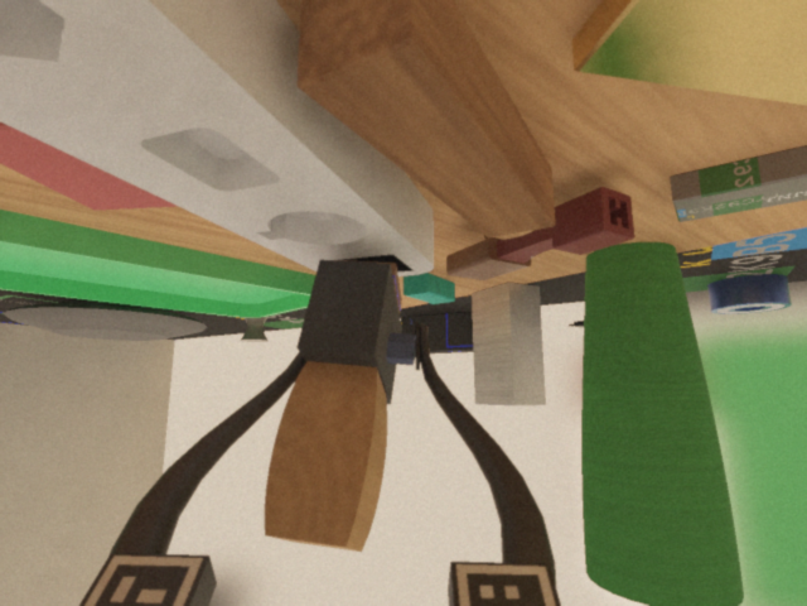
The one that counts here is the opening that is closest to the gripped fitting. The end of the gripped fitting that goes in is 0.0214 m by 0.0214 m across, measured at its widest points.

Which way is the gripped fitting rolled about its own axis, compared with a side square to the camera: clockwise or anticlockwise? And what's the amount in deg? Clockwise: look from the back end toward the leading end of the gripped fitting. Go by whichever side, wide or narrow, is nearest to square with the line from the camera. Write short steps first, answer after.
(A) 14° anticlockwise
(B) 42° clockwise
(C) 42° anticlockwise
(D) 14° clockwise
Across its leading end, its midline runs from [340, 276] to [398, 280]
Square to the camera, that would run from [339, 272] to [398, 284]
So it's rolled about 14° anticlockwise
Answer: A
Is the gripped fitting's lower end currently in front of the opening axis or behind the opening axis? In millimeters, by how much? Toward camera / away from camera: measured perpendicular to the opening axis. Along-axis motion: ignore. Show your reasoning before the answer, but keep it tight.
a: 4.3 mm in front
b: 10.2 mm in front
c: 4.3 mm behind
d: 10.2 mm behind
Leading end at [369, 278], opening at [374, 265]
Gap along the axis ≈ 5.8 mm
Pushed straight in, it lands at [369, 262]
Its miss has a component of 3.3 px toward the viewer
Scale that way ≈ 0.77 px/mm
Offset = 3.3 / 0.77 = 4.3 mm
Answer: a
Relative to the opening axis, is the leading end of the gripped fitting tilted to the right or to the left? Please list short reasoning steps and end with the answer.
Leading end at [369, 278]
50 mm back along its center line: [340, 422]
If it were straight, that would be at [366, 429]
The difference has a component of 24.6 px to the left
At about 3.28 px/mm, that's 24.6 / 3.28 = 7.5 mm
Its back end leans asin(7.5 / 50) = 9° that way, so its leading end points to the right
Answer: right
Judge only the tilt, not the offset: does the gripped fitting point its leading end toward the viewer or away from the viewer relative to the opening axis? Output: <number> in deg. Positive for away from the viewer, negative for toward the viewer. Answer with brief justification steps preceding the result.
If it were straight, the gripped fitting would be seen about 76° from end-on
It's seen about 58° from end-on
Its back end leans 76 - 58 = 18° toward the viewer, so its leading end points away from the viewer
Answer: 18
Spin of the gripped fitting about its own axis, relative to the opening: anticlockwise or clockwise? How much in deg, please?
13° clockwise
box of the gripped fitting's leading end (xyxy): [334, 259, 400, 296]
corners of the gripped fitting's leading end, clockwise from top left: [334, 259], [395, 263], [400, 296], [345, 292]
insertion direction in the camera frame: [0.00, -0.98, 0.19]
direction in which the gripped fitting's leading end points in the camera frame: [0.13, -0.86, 0.49]
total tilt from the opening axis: 20°
